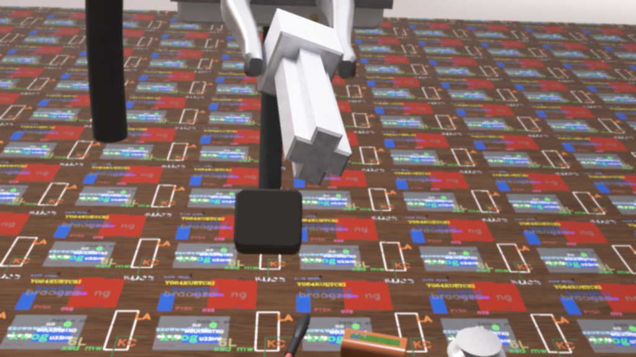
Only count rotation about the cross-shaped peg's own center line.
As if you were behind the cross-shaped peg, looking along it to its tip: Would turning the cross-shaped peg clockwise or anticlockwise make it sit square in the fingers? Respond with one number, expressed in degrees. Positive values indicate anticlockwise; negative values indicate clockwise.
-18
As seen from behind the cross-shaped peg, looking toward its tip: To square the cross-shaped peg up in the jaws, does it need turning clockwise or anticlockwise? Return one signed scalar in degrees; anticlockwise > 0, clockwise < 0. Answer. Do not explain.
-18
